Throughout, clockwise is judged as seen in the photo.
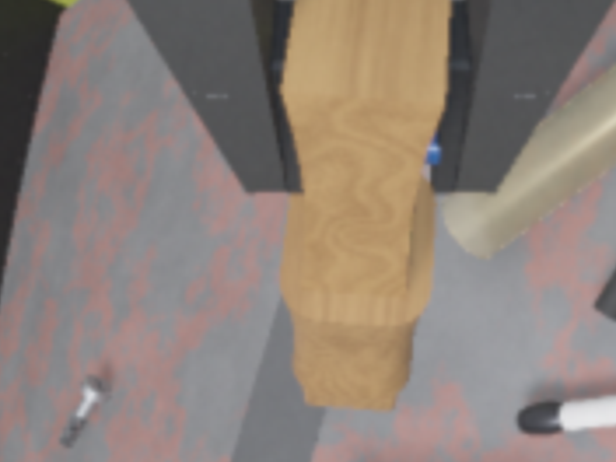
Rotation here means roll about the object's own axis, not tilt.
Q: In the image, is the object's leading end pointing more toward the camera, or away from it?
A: away

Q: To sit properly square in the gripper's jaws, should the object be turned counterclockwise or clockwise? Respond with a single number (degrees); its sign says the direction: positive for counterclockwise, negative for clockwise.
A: 4.5

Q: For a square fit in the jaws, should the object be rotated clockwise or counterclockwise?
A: counterclockwise
